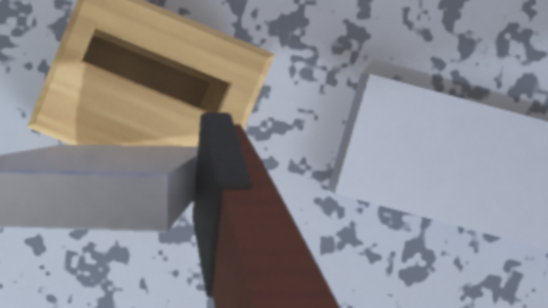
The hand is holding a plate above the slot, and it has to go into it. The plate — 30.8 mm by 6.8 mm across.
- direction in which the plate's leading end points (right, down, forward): [0.21, -0.05, 0.98]

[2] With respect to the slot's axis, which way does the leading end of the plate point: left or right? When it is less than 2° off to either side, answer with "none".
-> right
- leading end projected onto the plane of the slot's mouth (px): (131, 156)
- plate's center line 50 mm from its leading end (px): (81, 182)
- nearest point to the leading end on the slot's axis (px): (160, 71)
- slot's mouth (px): (155, 71)

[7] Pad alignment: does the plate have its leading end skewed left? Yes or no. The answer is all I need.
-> no

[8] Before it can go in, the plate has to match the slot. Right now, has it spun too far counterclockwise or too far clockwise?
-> counterclockwise

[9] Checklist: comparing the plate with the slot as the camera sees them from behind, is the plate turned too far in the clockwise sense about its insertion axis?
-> No
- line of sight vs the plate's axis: 9.6°
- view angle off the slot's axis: 4.8°

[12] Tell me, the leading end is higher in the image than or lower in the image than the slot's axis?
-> lower

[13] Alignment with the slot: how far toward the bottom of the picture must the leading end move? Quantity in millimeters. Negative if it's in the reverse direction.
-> -18

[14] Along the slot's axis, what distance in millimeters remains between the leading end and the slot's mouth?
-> Can't tell exactly when looking along the axis: roughly 8 to 28 mm. A look from the side would help.

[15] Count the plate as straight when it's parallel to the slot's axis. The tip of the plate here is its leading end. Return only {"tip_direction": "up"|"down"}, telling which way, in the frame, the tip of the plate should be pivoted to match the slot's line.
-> {"tip_direction": "up"}
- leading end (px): (134, 161)
